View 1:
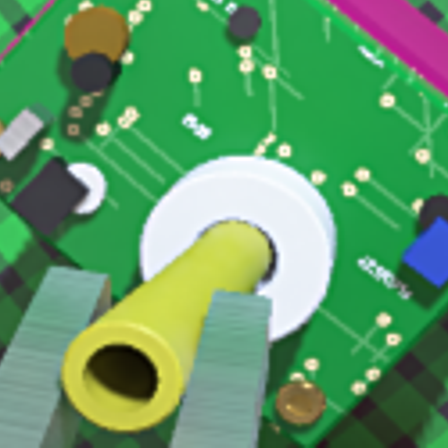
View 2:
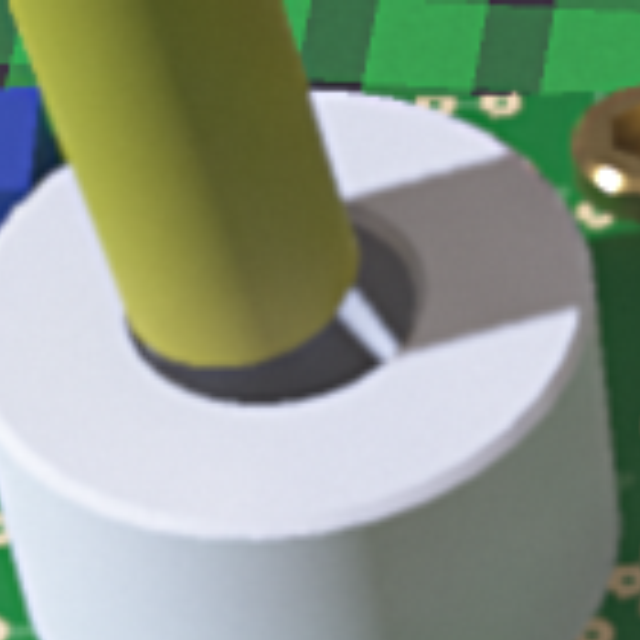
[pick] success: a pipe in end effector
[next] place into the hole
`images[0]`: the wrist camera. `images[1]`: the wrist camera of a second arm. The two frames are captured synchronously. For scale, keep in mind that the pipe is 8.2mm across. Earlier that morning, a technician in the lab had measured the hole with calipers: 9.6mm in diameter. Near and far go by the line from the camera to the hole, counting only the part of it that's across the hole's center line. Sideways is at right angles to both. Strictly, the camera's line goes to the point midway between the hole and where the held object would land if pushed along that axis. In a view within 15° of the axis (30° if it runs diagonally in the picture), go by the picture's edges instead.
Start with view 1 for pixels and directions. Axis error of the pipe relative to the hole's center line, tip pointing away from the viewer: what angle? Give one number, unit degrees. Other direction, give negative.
6.0
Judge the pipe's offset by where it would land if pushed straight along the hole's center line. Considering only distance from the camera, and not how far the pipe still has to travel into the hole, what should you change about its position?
Move it farther from the camera
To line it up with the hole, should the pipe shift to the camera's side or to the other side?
the other side
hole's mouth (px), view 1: (234, 261)
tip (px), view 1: (233, 255)
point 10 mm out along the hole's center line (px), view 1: (223, 281)
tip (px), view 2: (239, 274)
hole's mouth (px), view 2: (275, 298)
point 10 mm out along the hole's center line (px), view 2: (229, 55)
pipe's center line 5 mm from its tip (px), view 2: (201, 162)
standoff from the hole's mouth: 2 mm
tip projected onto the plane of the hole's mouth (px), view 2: (247, 311)
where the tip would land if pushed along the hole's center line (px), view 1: (235, 252)
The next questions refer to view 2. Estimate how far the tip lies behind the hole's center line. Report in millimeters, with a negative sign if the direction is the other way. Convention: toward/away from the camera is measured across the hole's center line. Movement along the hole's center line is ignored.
0
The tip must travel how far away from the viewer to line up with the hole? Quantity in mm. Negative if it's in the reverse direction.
0
